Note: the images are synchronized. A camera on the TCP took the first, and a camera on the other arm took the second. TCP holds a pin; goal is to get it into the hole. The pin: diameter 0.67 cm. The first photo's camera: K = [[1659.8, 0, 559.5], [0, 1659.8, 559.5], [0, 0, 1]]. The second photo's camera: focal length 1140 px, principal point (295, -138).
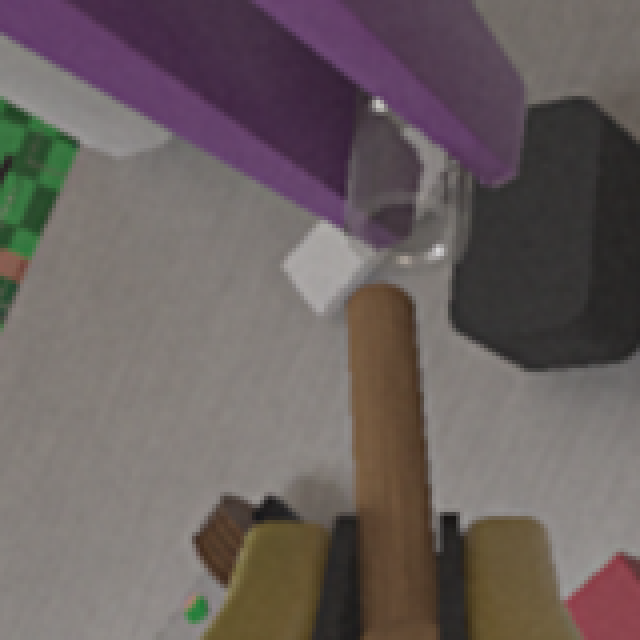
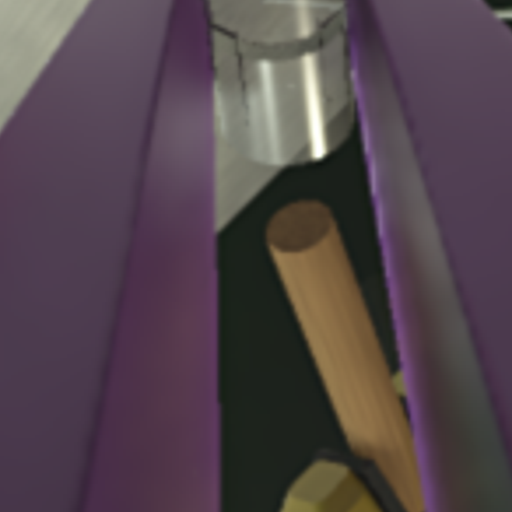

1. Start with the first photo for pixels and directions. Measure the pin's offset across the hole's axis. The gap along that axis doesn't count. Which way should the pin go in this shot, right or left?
It should go right.
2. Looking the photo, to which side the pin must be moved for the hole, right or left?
Right
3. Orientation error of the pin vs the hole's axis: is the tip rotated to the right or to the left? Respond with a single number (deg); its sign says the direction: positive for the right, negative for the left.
-5
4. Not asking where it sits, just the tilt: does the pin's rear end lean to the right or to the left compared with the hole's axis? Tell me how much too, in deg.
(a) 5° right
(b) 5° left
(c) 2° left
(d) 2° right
a
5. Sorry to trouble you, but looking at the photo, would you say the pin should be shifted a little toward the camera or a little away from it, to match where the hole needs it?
away
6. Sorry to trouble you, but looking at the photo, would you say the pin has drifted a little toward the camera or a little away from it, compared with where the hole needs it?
toward
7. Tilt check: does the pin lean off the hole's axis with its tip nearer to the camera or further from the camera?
further
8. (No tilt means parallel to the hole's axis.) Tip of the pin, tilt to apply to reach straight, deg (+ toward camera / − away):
11°
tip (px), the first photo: (381, 309)
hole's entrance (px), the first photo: (406, 234)
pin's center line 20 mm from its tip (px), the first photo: (390, 456)
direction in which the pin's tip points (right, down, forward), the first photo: [-0.11, -0.75, 0.65]
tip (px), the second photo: (298, 226)
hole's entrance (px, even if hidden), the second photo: (287, 117)
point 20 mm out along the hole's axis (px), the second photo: (304, 267)
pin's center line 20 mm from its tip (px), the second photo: (353, 366)
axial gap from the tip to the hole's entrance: 11.4 mm
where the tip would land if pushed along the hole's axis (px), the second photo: (288, 136)
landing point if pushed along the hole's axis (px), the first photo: (388, 220)
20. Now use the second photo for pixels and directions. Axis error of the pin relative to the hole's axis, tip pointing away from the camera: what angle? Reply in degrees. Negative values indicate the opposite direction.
4
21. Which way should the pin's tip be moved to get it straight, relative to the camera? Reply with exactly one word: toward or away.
toward
